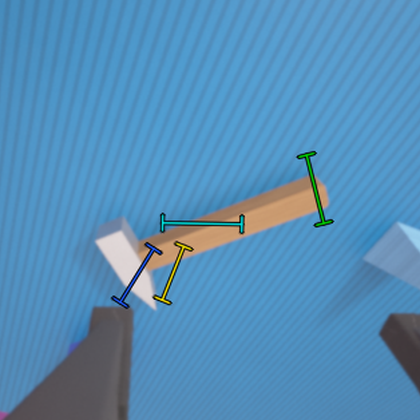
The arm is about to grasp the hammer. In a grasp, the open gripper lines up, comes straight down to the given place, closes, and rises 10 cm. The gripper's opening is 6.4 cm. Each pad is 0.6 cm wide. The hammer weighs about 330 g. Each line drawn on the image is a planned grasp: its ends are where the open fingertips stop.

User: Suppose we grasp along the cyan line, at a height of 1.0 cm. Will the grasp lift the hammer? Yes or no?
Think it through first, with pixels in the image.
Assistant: Open fingertips: (162, 222) and (241, 224)
Way in: a finger hits the hammer at (256, 225).
Answer: No
